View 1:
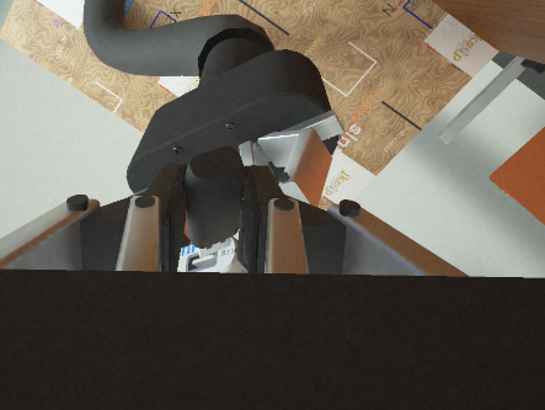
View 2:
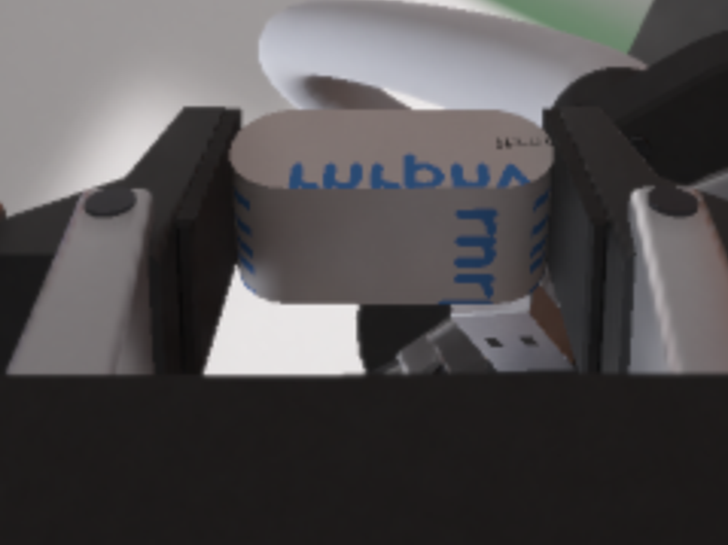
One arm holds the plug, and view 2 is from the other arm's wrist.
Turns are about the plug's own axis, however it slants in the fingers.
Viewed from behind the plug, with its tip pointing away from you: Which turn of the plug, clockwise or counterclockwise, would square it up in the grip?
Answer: clockwise
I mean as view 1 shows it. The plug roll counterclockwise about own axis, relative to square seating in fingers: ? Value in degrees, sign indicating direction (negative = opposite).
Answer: +25
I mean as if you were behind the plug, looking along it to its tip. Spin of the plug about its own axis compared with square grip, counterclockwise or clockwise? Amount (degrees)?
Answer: 25 degrees counterclockwise
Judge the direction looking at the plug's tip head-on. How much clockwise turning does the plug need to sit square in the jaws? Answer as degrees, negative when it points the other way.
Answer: -25
